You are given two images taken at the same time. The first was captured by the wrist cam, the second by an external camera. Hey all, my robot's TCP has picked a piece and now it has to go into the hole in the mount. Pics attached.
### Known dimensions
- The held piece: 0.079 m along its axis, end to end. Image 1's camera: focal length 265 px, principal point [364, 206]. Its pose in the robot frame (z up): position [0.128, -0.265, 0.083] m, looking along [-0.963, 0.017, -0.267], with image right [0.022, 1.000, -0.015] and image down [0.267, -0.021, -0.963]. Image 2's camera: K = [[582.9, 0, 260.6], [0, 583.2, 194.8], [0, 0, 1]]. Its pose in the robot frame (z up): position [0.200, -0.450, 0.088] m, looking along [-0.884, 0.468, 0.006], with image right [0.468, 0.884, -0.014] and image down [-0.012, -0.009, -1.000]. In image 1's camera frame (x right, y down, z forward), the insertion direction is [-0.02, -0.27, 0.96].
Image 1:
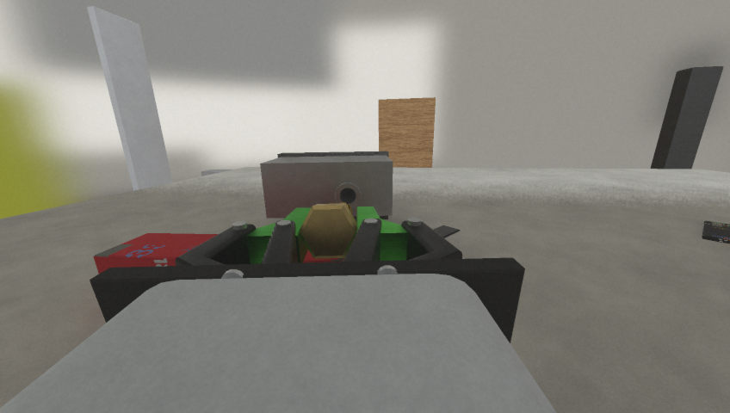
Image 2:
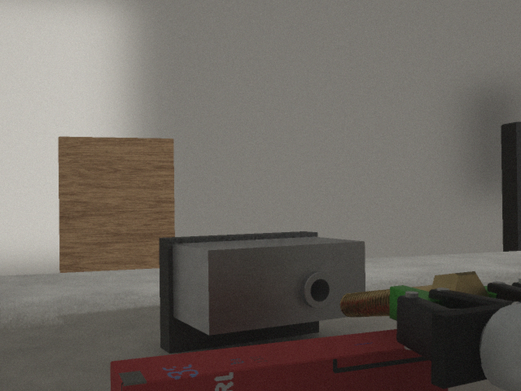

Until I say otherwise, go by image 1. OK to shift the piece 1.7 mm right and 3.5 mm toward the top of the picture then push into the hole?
Not yet. Tilt the piece's back end 11.1° toward the bottom of the picture, pivoting on its tip. Then make that move, and slide it straight in.
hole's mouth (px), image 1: [347, 195]
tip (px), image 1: [343, 211]
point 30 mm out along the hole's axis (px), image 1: [345, 206]
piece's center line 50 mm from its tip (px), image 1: [336, 221]
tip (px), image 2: [349, 305]
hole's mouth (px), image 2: [320, 290]
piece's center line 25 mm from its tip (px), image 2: [381, 303]
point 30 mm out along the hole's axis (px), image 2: [353, 298]
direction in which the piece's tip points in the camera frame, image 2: [-0.45, 0.21, 0.87]
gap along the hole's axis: 28.6 mm
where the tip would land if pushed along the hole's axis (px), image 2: [317, 297]
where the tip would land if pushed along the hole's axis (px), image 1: [345, 200]
